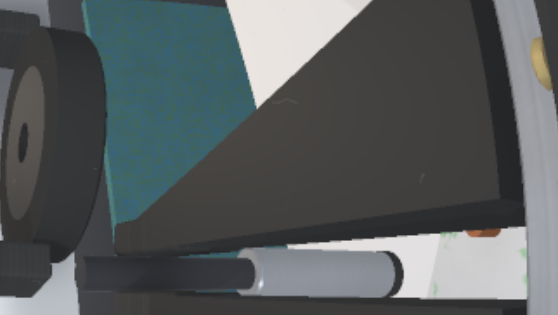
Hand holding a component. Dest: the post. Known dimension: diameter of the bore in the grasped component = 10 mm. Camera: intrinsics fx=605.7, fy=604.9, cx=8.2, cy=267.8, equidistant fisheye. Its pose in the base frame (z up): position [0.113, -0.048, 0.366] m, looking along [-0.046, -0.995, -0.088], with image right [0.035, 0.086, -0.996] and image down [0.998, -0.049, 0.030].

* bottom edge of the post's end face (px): [79, 291]
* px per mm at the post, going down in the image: 4.3
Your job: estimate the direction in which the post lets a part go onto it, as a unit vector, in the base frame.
[0.03, -0.12, -0.99]
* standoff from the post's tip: 2 mm
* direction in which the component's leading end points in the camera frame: [0.98, 0.06, 0.21]
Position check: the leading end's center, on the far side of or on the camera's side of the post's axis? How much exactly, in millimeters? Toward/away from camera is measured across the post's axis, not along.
far side, 10 mm
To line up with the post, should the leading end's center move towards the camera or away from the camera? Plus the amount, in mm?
towards, 10 mm
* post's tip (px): [80, 273]
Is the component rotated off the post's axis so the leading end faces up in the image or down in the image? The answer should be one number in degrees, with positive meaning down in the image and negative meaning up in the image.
+3
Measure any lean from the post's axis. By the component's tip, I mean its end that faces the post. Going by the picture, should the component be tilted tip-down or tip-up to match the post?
tip-up
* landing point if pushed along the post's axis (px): [71, 147]
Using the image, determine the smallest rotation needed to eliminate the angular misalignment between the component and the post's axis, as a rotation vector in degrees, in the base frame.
[0, 3, 0]
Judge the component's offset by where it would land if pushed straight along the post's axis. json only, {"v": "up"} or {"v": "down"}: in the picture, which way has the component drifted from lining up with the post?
{"v": "up"}
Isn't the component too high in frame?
Yes
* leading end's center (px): [65, 147]
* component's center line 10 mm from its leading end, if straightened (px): [25, 145]
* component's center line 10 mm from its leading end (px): [25, 143]
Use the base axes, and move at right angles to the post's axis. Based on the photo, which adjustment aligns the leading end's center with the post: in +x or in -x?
+x
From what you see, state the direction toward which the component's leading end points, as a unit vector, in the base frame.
[0.08, -0.13, -0.99]
